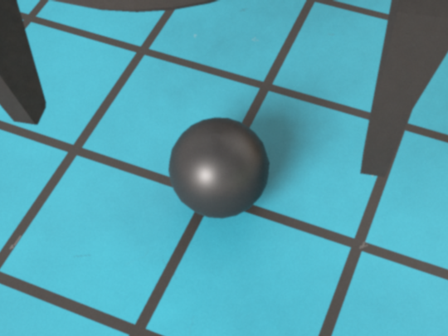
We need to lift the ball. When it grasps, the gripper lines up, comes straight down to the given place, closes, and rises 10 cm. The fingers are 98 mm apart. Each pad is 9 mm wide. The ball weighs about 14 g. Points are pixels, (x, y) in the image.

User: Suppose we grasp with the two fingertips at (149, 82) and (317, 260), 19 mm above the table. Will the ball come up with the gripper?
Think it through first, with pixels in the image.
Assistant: Way in: clear.
The fingers overlap it by 17 mm from their tips.
Width at the pads: 34 mm
Once gripped, the pads press on it about 10° from head-on.
Weight: about 14 g
Center of mass: (219, 168), 3 mm horizontally from the middle of where it's gripped
The pads can hold that.
Answer: Yes
